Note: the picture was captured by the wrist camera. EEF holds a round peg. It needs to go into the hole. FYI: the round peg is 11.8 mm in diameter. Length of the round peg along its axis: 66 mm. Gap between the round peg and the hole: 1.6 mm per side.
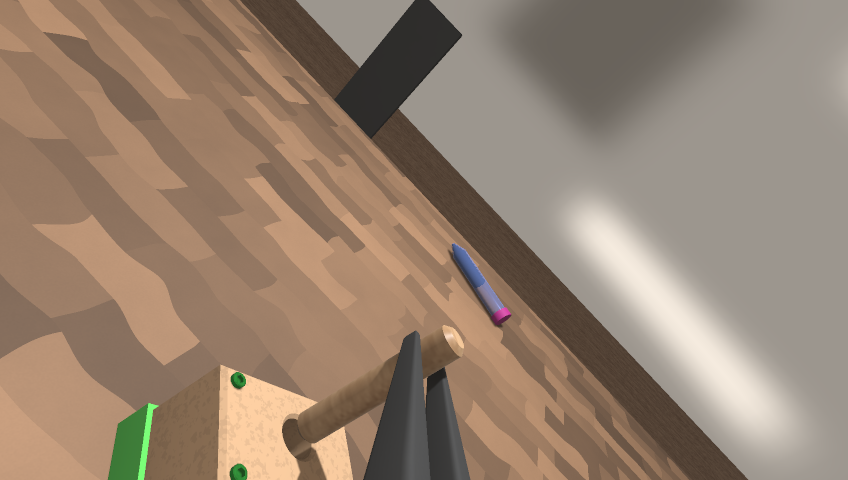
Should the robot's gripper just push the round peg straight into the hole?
No. Shift the round peg 1 mm down in the image. Then push it straight in.
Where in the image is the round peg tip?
[304, 429]
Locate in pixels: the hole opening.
[299, 436]
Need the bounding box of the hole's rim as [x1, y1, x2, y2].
[284, 416, 314, 457]
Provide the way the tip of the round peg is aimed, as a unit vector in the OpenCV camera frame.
[-0.81, 0.54, 0.20]
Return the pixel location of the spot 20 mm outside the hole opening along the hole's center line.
[343, 410]
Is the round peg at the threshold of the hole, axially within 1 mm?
No
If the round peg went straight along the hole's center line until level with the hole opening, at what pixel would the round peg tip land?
[299, 433]
